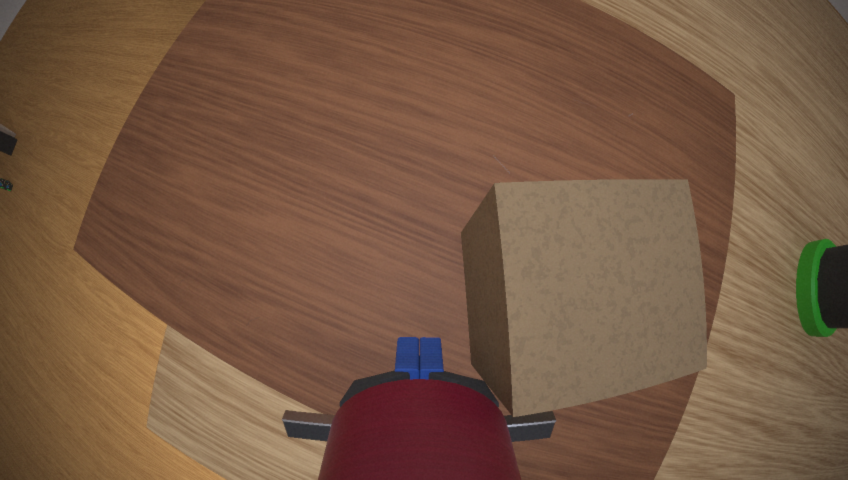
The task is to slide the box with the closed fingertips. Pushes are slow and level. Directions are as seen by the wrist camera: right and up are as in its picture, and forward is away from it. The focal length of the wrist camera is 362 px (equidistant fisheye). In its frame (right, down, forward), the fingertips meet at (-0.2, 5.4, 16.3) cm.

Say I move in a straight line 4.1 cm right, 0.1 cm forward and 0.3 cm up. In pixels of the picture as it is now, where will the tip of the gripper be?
(505, 346)

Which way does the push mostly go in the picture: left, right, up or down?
right

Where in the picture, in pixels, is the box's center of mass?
(567, 290)

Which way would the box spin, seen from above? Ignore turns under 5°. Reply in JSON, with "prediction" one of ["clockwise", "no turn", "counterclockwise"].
{"prediction": "counterclockwise"}
